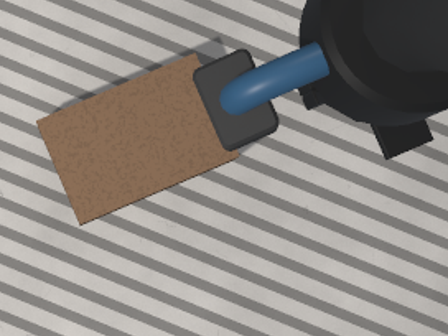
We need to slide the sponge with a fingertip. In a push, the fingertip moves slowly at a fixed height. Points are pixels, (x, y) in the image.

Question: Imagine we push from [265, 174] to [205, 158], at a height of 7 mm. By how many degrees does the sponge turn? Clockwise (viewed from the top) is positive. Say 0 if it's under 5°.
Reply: -12
